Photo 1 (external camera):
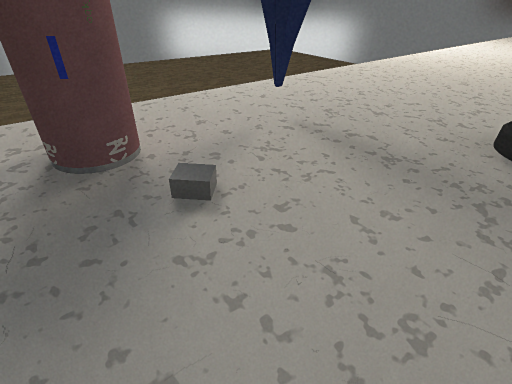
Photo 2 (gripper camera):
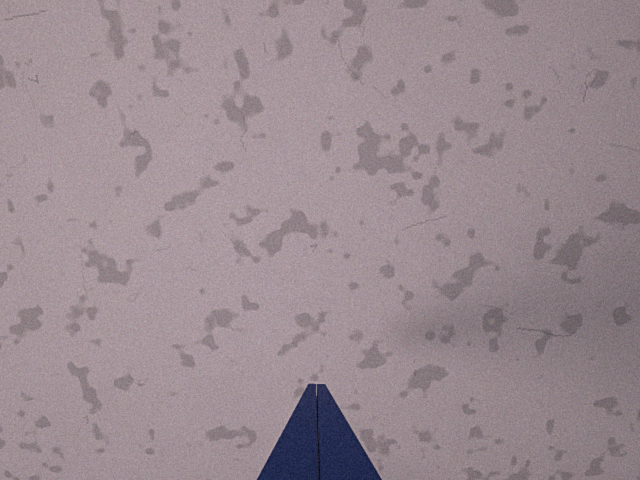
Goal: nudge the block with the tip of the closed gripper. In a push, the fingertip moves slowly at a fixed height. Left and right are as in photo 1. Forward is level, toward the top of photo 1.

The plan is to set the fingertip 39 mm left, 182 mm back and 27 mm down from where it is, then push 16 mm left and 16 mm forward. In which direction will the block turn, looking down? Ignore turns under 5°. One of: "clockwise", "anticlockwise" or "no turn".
no turn
